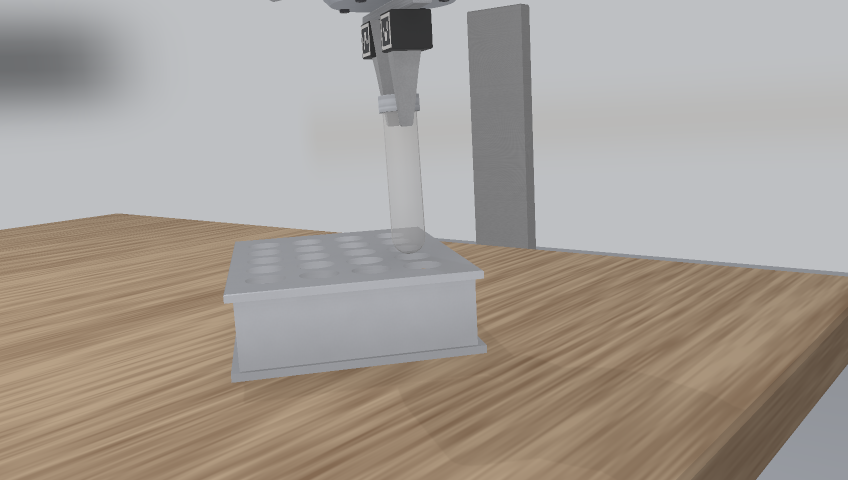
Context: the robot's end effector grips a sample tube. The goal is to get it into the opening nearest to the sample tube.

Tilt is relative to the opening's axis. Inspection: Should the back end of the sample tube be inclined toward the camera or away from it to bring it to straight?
The back end should be inclined 3° toward the camera.
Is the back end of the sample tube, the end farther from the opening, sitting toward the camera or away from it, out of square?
Away from it
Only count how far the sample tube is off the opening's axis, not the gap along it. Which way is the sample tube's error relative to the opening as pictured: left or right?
Left
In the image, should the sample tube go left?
No
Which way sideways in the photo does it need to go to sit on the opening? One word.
right
